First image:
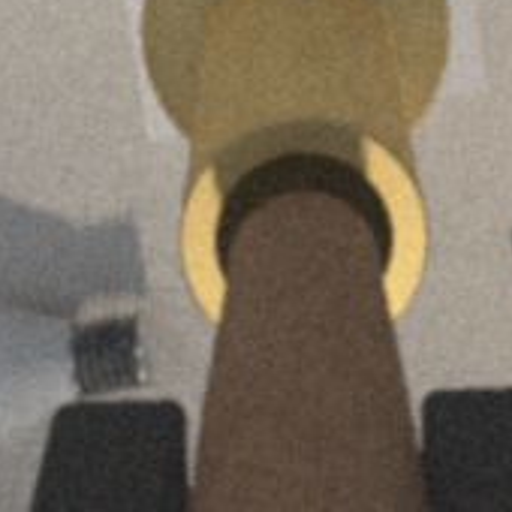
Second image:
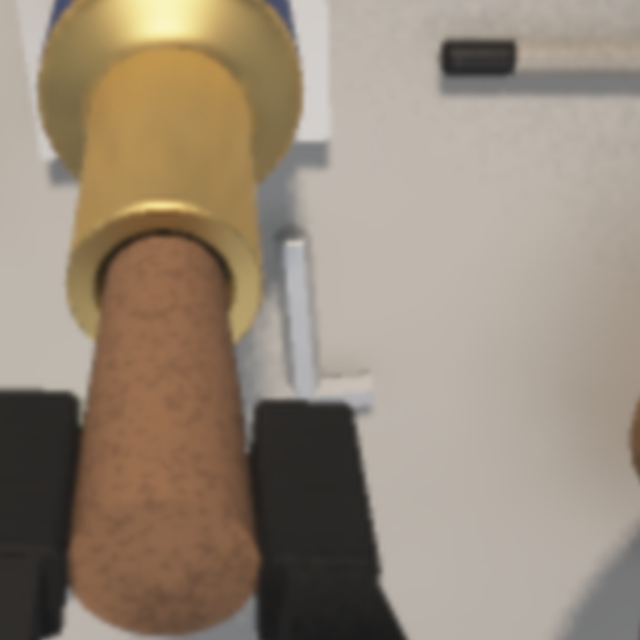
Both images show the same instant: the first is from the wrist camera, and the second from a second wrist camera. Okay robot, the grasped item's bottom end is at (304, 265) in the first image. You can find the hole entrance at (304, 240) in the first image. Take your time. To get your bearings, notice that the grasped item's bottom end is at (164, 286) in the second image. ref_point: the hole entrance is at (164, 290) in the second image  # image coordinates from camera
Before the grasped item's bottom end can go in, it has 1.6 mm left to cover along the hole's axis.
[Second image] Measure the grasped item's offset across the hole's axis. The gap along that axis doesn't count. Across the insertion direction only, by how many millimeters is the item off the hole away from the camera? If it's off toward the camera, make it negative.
-1.6 mm
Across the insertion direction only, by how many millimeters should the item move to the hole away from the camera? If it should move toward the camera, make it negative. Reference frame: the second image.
+1.6 mm
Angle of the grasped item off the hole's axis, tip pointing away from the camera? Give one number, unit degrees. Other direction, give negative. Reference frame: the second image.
-1
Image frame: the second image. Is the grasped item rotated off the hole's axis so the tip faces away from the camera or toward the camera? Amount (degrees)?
Toward, 1 deg
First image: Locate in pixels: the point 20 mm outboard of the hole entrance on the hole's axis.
(308, 366)
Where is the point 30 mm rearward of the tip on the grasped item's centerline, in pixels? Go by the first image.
(307, 480)
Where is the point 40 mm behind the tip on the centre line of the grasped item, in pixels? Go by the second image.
(163, 523)
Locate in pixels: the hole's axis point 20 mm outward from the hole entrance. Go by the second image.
(161, 391)
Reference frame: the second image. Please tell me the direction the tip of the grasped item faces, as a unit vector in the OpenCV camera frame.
[0.00, -0.53, 0.85]
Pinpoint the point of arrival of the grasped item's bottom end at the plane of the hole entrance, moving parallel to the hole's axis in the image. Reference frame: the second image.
(164, 279)
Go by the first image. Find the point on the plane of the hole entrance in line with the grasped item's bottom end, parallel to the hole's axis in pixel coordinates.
(304, 256)
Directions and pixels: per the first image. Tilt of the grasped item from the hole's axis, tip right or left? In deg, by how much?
Right, 1 deg
